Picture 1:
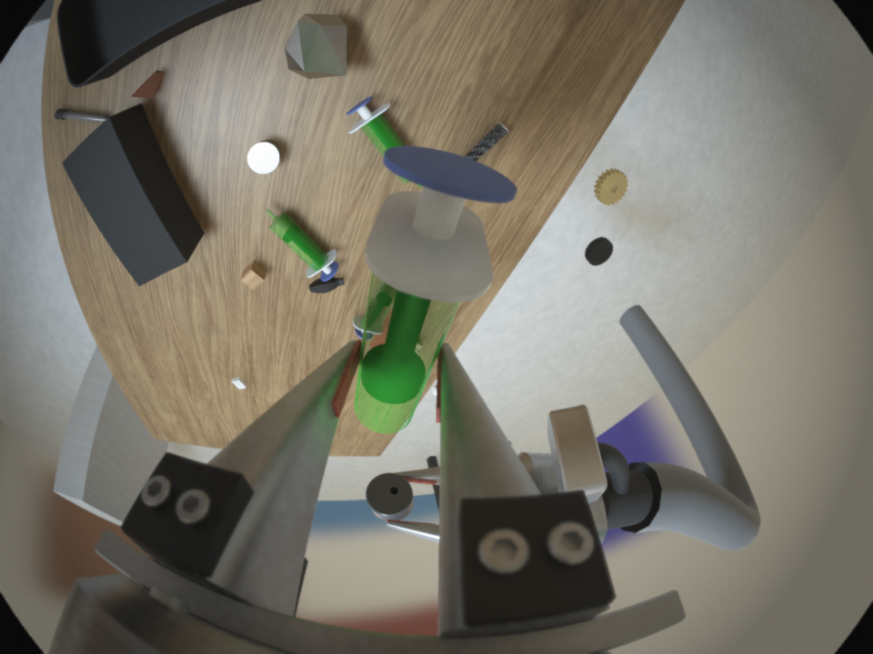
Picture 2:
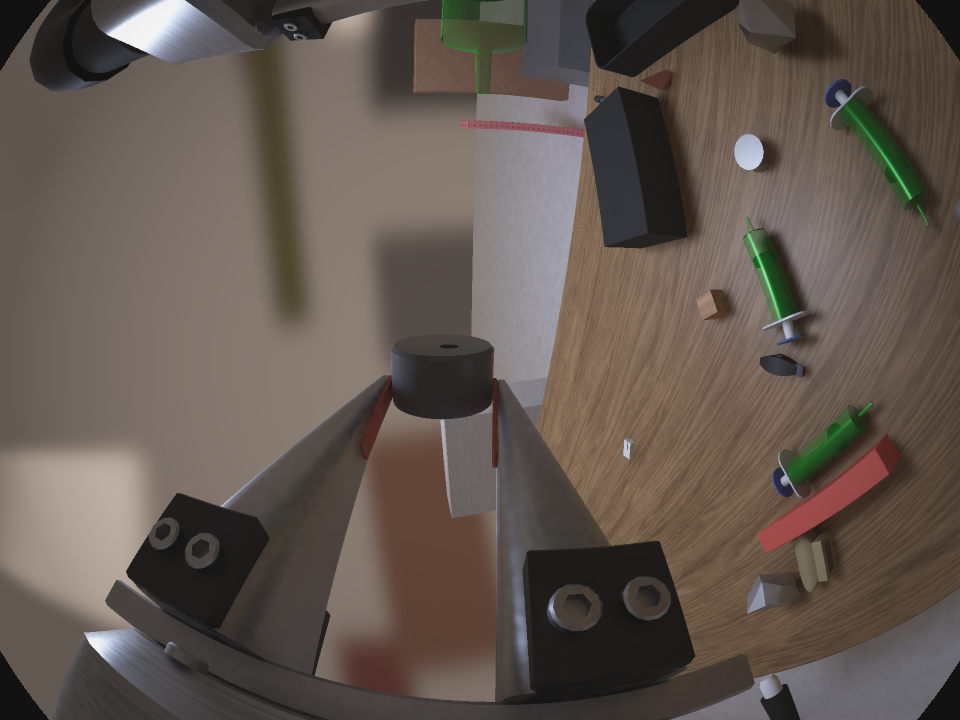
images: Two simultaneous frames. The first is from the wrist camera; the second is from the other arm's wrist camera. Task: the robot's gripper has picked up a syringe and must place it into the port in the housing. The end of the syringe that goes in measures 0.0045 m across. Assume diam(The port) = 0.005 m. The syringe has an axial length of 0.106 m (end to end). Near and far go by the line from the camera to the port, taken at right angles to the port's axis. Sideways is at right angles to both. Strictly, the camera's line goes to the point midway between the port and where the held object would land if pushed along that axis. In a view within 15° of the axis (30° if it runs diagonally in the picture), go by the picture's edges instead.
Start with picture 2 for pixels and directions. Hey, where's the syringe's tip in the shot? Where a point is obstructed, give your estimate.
(482, 92)
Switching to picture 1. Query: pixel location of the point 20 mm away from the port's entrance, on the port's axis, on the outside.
(390, 480)
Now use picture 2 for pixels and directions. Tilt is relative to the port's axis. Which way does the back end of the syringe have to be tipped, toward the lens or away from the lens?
Away from the lens
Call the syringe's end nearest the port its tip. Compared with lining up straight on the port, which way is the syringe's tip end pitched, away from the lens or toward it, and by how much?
Away from the lens, 14°
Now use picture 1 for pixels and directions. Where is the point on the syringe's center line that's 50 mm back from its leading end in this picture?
(398, 350)
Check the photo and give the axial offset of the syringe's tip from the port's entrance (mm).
70 mm
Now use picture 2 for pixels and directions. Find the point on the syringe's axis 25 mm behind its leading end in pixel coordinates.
(484, 15)
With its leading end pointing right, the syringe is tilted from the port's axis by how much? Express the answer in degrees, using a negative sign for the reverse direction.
1
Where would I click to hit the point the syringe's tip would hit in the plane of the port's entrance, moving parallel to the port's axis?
(474, 347)
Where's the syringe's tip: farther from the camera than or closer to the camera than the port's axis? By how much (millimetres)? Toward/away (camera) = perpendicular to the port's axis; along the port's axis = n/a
0 mm
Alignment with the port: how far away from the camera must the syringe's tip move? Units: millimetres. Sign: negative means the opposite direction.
0
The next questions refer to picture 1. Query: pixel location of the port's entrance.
(394, 490)
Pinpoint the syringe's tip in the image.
(379, 426)
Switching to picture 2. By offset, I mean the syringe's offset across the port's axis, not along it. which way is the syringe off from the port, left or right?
right
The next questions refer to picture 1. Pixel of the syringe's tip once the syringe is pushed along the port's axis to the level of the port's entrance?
(394, 480)
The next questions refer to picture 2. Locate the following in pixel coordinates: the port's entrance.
(449, 346)
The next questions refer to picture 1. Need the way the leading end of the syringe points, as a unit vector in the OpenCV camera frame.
[-0.26, 0.70, 0.67]
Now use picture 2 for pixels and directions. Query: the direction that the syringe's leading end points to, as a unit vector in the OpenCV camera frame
[-0.02, 0.87, 0.50]
